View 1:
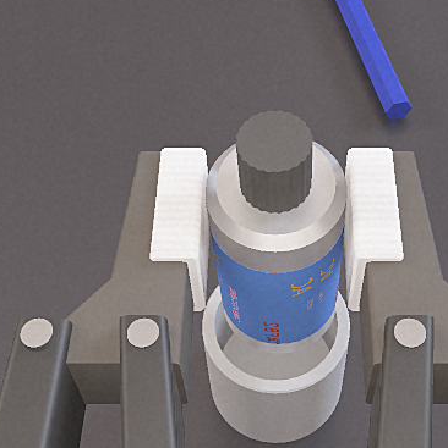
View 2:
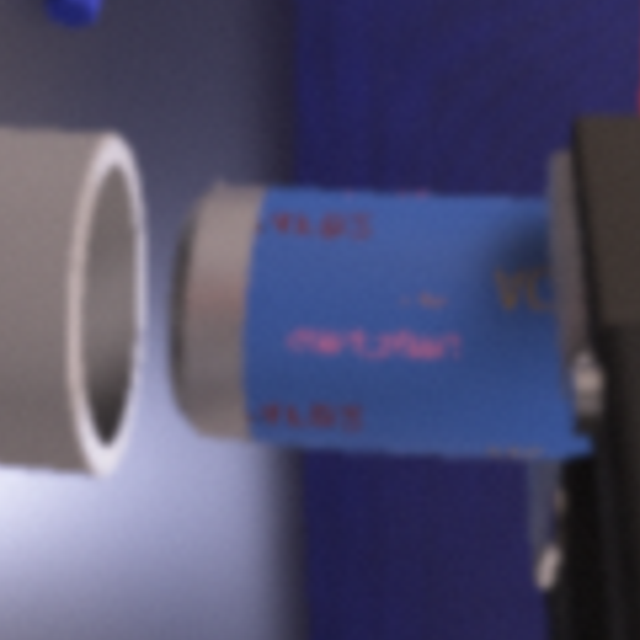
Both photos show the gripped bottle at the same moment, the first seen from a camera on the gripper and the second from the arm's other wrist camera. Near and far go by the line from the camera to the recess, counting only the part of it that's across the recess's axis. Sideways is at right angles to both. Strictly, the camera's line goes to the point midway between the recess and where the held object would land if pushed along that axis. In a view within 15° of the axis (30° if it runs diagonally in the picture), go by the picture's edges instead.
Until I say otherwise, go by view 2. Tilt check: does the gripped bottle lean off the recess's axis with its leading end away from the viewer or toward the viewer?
Away
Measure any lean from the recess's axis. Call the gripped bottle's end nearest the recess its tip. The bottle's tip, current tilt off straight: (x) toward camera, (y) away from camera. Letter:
y
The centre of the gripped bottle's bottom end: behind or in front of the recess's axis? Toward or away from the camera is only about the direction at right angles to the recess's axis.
Behind
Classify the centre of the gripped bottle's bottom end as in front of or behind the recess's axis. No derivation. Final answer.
Behind
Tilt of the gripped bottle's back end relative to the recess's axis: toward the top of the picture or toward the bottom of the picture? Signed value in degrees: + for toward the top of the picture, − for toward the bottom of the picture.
-2.1
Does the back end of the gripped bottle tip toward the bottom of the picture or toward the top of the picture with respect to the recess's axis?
Down
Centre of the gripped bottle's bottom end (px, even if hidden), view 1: (279, 303)
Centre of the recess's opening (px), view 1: (276, 322)
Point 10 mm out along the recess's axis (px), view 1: (276, 300)
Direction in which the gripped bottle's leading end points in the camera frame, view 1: [0.02, 0.56, 0.83]
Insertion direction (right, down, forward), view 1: [0.00, 0.61, 0.79]
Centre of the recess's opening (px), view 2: (113, 305)
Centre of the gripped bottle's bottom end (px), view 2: (191, 309)
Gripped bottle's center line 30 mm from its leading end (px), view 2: (513, 328)
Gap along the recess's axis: 0.0073 m
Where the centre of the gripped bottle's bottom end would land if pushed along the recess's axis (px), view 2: (115, 305)
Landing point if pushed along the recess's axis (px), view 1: (279, 319)
